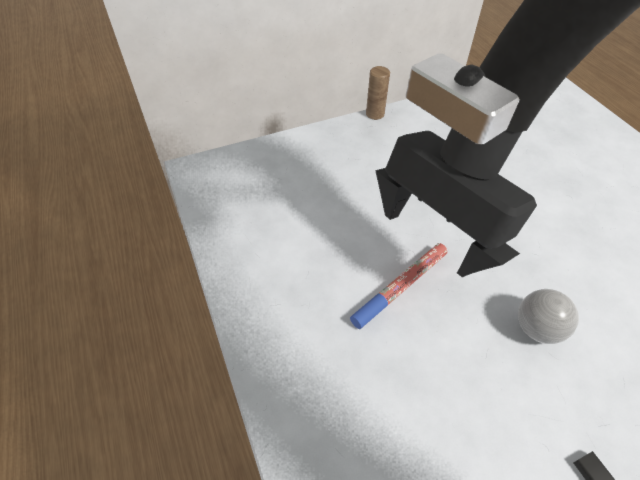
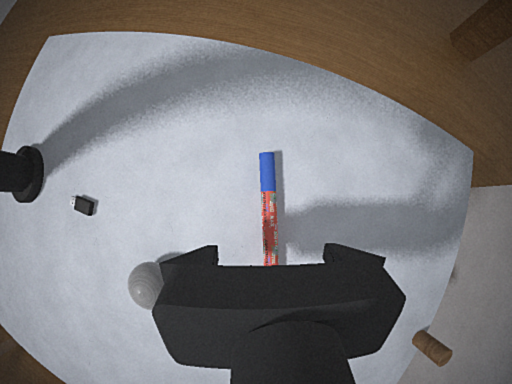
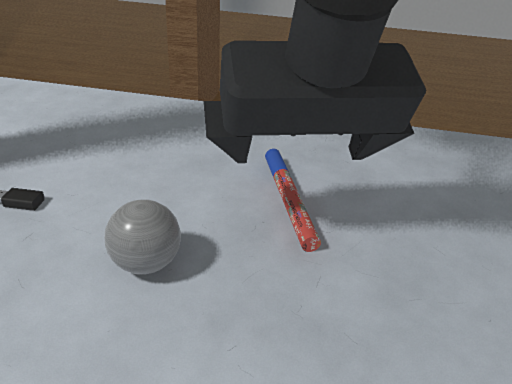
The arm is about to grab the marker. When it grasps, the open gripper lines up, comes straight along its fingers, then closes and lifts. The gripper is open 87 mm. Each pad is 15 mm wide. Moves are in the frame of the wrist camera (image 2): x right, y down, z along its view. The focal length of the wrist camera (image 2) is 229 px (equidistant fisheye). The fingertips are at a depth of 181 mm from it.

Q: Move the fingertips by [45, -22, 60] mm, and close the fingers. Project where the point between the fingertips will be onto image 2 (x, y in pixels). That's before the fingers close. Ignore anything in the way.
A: [309, 217]

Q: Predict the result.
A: A finger hits the marker on the way in.

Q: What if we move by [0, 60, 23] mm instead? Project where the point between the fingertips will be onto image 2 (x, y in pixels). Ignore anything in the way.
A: [269, 304]

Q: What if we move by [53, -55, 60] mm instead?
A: [317, 186]

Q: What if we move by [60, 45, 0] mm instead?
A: [337, 297]

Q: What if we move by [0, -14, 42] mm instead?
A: [269, 227]

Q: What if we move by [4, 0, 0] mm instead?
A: [277, 252]

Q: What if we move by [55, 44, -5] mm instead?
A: [334, 299]
